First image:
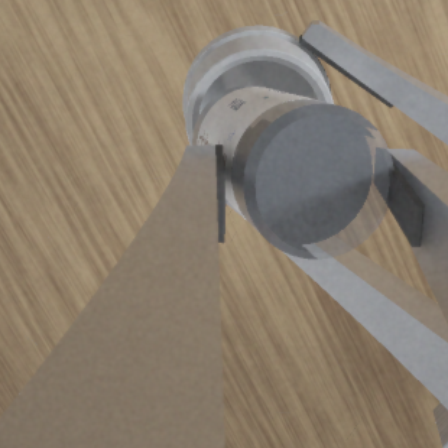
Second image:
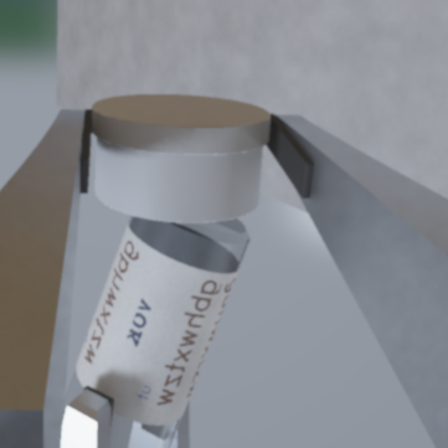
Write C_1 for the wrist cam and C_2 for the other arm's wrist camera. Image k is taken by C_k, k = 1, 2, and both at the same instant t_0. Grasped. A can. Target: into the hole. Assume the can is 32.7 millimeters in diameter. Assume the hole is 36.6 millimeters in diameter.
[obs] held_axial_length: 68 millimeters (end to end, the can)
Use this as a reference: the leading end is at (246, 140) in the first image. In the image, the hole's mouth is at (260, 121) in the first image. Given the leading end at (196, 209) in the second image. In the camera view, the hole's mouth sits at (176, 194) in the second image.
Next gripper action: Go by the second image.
Tilt the can's rear end 17° right and 4° away from the camera, pivoting on its leading end. Shift the can 5.7 mm left and 1.9 mm toward the camera. Then slide it straight in.
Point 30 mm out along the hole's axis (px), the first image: (267, 161)
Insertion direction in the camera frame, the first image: [0.01, -0.32, 0.95]
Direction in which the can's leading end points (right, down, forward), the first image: [-0.18, -0.08, 0.98]
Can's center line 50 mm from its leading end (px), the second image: (135, 370)
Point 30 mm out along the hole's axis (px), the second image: (171, 298)
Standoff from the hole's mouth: 4.5 mm
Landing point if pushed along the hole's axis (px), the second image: (197, 193)
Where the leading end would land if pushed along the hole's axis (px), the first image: (245, 135)
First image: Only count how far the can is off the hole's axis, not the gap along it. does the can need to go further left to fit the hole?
no
